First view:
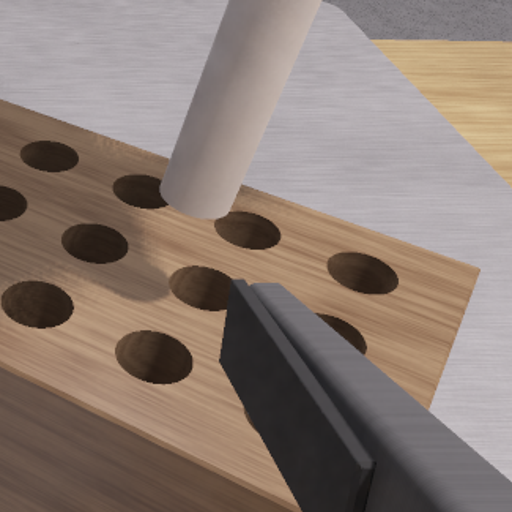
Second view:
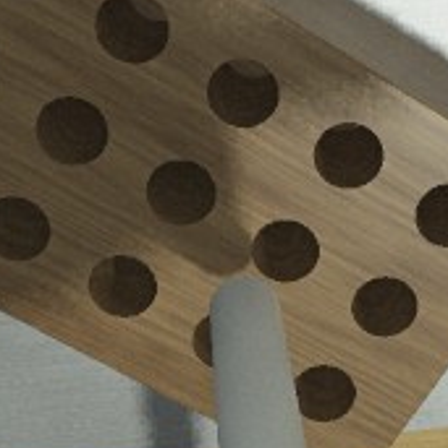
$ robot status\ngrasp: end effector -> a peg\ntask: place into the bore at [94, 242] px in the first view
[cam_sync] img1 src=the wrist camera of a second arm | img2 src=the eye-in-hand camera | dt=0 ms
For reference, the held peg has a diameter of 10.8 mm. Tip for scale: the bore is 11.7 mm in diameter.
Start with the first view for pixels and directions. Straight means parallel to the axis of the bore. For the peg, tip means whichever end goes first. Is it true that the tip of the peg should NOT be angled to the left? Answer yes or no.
yes
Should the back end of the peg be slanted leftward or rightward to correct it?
It should be slanted leftward.
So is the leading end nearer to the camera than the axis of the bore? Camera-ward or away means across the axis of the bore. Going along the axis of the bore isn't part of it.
Yes
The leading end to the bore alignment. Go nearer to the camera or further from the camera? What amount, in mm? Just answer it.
9.4 mm further
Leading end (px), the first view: [194, 197]
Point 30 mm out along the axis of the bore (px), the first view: [123, 85]
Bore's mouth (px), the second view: [181, 192]
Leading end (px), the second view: [244, 307]
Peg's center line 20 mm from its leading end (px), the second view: [252, 370]
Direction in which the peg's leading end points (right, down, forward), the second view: [-0.17, -0.37, 0.92]
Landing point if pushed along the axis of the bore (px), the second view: [250, 261]
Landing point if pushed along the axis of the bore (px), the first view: [170, 293]
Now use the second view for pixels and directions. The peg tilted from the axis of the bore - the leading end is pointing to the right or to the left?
Left
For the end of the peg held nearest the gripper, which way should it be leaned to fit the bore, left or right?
left
